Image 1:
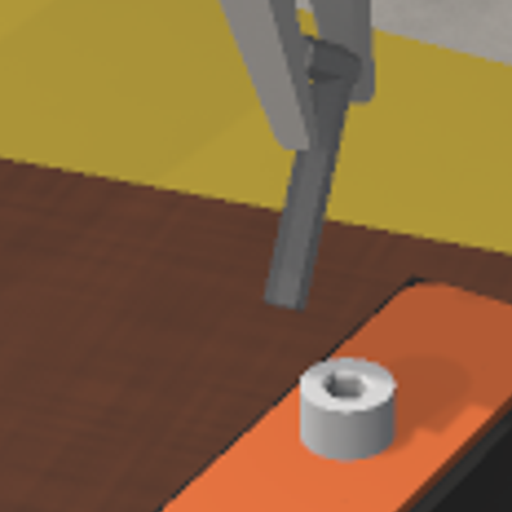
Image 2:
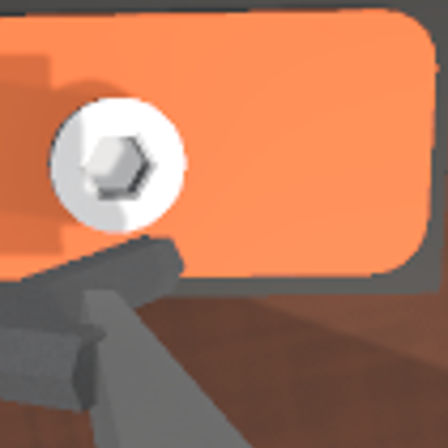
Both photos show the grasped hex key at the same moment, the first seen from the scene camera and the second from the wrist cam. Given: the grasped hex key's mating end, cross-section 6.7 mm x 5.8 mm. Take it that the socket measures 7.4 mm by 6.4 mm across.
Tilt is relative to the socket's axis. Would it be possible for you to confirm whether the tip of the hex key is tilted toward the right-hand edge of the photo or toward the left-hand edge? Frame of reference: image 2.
It is tilted toward the right-hand edge.

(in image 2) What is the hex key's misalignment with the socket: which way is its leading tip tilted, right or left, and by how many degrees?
Right, 33 degrees

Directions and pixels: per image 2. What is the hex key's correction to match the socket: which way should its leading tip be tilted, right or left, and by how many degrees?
Left, 33 degrees

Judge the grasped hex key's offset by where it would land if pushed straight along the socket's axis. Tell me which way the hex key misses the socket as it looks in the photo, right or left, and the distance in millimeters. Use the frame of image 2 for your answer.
Right, 3.2 millimeters

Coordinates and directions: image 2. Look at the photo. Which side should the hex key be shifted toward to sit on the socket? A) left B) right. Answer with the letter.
A

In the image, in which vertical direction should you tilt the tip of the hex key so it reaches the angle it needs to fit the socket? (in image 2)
Down

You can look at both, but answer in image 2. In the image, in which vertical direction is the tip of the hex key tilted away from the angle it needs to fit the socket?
Up

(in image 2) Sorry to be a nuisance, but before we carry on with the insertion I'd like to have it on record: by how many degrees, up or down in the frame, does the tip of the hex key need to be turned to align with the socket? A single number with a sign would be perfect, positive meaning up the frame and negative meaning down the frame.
-5°

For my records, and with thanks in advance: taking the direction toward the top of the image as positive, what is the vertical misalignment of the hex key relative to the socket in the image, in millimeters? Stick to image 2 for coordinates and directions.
-9.4 mm

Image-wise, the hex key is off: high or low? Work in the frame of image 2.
Low

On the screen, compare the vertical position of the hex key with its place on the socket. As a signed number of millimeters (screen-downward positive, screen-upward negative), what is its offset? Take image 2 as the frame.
+9.4 mm
